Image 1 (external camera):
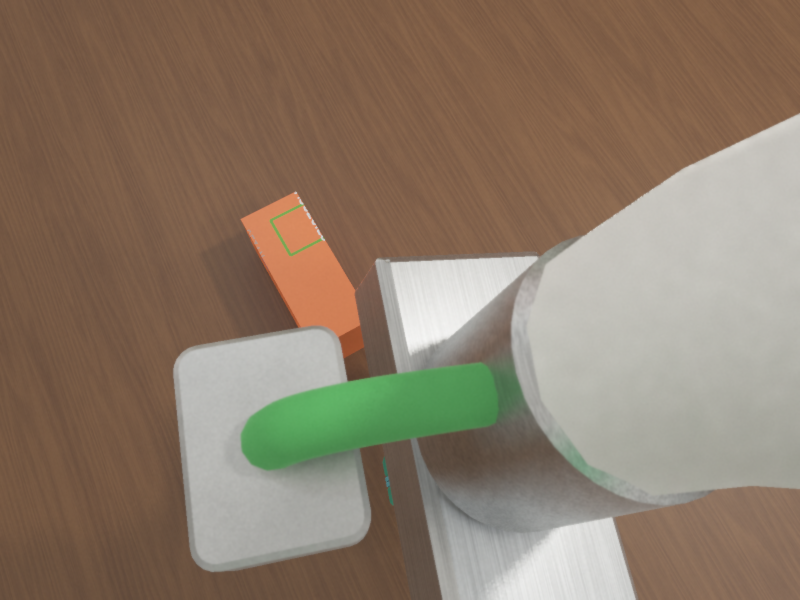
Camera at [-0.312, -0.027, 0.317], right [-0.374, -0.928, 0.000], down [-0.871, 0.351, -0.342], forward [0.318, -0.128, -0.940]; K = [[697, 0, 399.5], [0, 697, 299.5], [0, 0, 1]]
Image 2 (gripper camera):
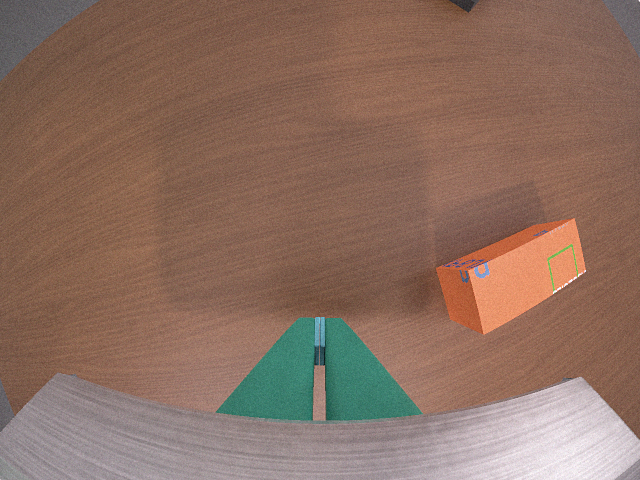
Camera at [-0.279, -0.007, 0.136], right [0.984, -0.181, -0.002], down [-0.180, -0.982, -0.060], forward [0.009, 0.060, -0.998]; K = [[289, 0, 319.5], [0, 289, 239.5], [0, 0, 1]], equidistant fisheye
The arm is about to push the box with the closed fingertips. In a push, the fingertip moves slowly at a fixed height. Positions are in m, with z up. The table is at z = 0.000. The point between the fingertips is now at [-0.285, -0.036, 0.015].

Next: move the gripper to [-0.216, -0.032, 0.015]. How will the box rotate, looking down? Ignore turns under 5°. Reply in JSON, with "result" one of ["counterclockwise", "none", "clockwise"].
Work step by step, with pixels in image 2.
The push goes from [319, 326] to [465, 283].
In image 2, it goes mostly right.
The center of mass is at [515, 270].
The push's line passes through the center of mass.
Pushing right, through the center of mass, slides it with almost no turn.
Answer: {"result": "none"}
